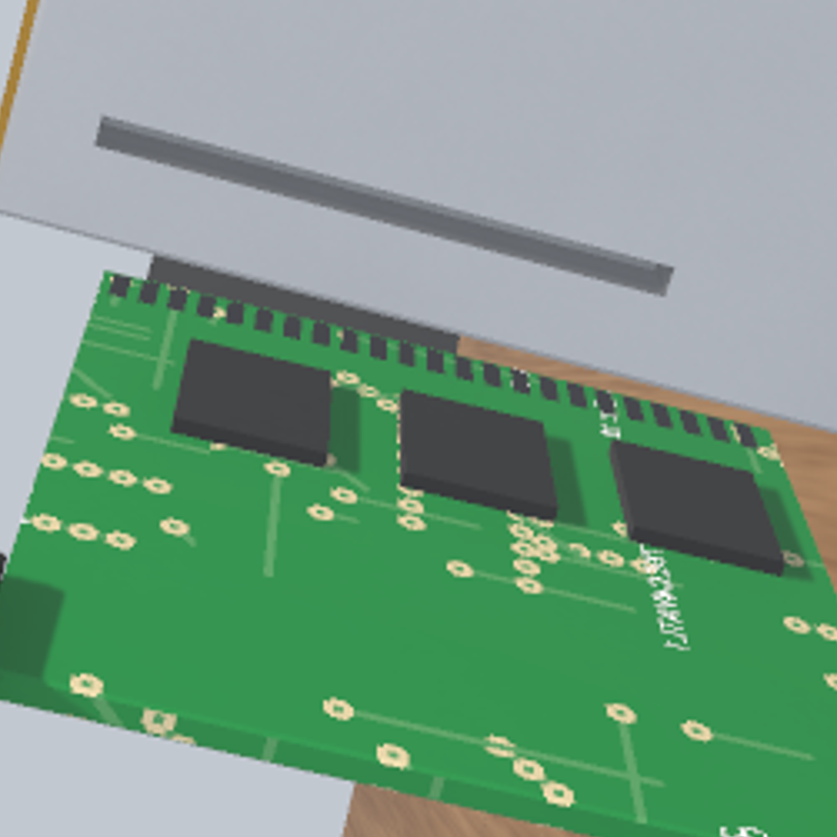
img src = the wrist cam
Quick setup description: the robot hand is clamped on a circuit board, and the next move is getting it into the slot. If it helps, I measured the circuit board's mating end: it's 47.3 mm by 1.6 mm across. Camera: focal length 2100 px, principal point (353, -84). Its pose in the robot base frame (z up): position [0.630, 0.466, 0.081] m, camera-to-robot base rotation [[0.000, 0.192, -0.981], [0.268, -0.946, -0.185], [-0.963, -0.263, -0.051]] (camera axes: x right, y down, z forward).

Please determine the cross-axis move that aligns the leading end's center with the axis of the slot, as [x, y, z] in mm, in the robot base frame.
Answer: [0.0, 0.6, 3.4]
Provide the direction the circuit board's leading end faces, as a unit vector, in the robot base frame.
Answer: [-1.00, 0.02, 0.00]
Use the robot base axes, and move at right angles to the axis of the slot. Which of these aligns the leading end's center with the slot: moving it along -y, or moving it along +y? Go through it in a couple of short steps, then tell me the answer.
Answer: Move right ≈ -3.0 mm, along [0.00, 0.33, -0.94]
Move to the far side ≈ -1.7 mm, along [-0.01, -0.94, -0.33]
y: -3.0 × 0.33 + -1.7 × -0.94 = 0.6 mm
So: +y
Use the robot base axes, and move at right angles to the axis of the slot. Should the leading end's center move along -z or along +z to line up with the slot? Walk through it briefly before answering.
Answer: Move right ≈ -3.0 mm, along [0.00, 0.33, -0.94]
Move to the far side ≈ -1.7 mm, along [-0.01, -0.94, -0.33]
z: -3.0 × -0.94 + -1.7 × -0.33 = 3.4 mm
So: +z
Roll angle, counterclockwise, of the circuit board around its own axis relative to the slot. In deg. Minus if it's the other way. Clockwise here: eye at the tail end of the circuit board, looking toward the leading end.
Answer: 1
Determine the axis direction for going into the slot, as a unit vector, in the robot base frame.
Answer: [-1.00, 0.01, 0.00]
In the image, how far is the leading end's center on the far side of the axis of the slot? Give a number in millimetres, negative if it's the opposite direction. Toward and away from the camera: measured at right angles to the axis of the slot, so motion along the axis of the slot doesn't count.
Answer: 1.7
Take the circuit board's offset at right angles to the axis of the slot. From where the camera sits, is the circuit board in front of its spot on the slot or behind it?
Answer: behind
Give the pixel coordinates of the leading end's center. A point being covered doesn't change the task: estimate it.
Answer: (436, 359)
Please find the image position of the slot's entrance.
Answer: (386, 207)
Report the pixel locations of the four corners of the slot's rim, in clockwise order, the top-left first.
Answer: (102, 115), (674, 267), (665, 297), (94, 145)
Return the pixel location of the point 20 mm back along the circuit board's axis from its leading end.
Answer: (446, 499)
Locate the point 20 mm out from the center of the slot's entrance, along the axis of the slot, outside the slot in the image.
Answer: (389, 300)
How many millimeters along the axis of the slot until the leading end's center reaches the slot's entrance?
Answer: 26.9 mm
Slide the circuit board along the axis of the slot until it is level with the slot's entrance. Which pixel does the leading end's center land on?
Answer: (424, 225)
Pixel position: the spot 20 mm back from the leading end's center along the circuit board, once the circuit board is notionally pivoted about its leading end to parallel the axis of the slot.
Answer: (447, 496)
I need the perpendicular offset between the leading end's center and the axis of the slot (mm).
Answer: 3.5
